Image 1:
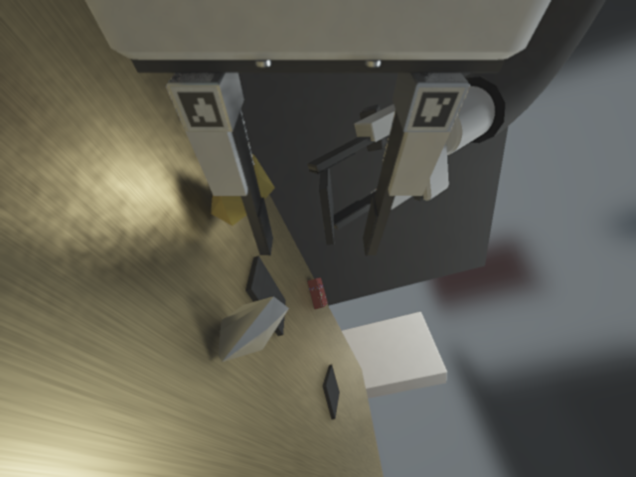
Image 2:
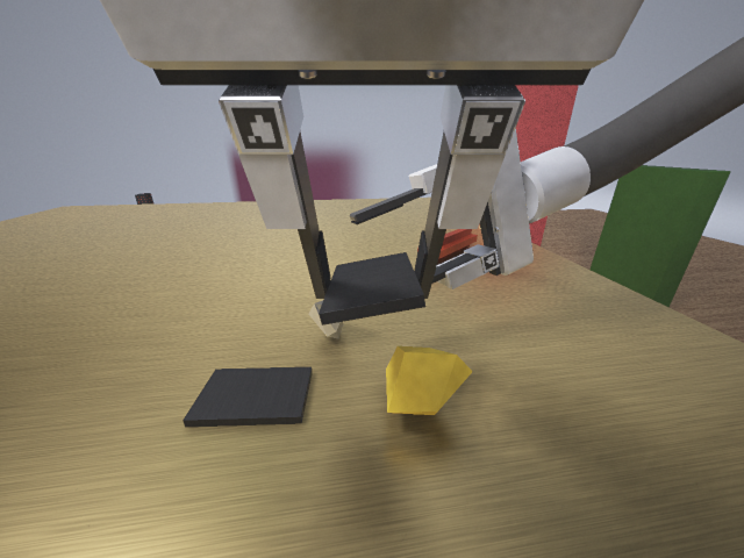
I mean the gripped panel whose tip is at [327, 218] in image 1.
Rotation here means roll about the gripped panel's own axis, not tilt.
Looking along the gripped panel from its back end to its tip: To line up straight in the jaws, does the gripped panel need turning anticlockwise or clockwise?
Clockwise

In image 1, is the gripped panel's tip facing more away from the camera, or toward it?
Toward

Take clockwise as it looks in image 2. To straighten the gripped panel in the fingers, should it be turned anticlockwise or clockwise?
Clockwise

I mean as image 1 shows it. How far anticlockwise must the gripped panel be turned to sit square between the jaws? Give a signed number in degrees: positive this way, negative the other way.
11
